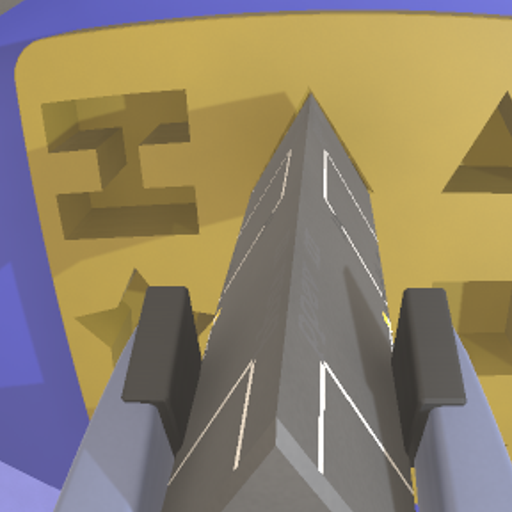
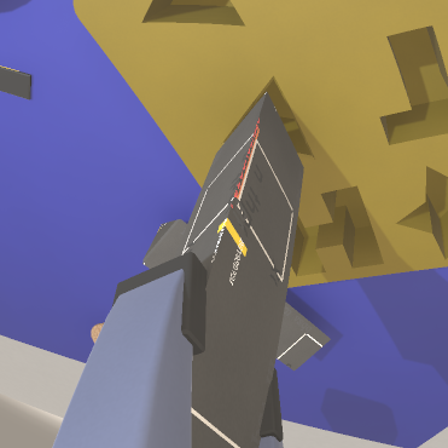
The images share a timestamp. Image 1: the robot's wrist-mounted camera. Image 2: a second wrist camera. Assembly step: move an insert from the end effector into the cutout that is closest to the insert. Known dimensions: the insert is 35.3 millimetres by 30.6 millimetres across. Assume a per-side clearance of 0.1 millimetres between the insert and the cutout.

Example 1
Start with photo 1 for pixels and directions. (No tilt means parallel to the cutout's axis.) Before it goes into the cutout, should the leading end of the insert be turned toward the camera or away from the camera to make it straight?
away
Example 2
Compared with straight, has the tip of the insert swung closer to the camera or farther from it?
closer
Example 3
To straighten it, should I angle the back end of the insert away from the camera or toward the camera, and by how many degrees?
Toward the camera, 2 degrees
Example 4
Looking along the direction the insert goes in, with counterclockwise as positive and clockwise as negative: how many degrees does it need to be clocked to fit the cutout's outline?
2°
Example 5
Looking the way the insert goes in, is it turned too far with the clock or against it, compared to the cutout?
With it
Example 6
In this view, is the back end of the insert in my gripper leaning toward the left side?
Yes
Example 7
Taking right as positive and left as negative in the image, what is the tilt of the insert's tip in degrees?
2°
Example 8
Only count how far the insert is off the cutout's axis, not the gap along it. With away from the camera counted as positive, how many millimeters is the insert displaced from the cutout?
-2 mm
